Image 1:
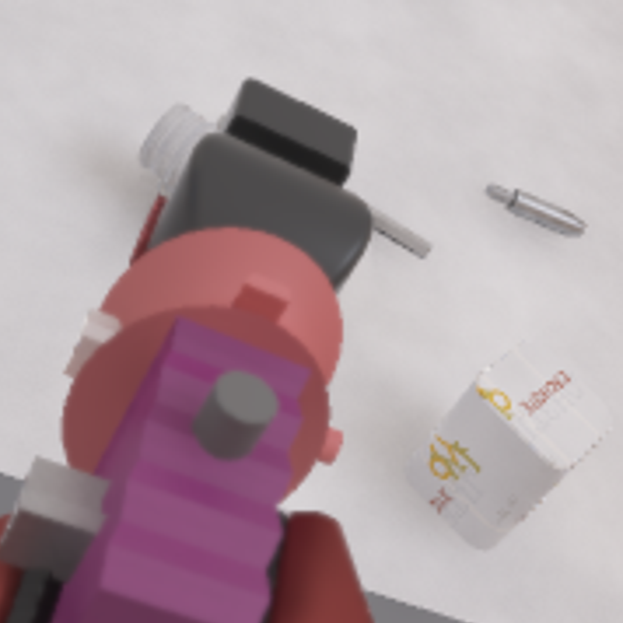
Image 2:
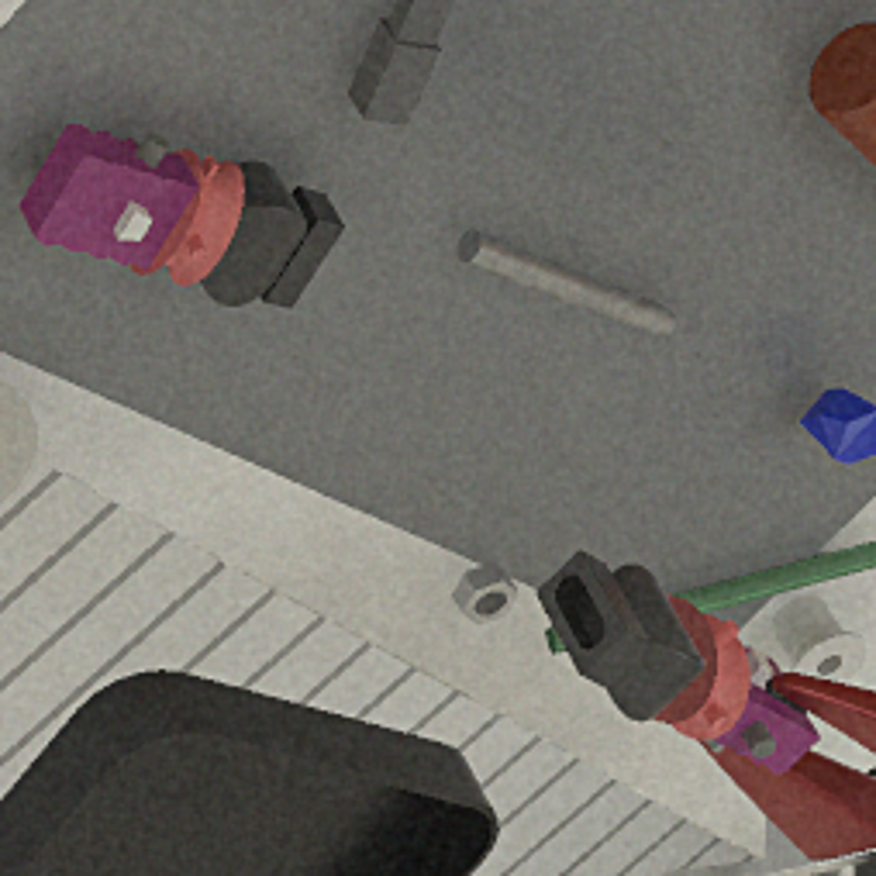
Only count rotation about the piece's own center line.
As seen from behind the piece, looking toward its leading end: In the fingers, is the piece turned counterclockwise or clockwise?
clockwise
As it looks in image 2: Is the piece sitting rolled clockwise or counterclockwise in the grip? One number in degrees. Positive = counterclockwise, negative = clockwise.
+31
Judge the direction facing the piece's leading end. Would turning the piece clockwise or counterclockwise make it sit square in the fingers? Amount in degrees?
31° clockwise
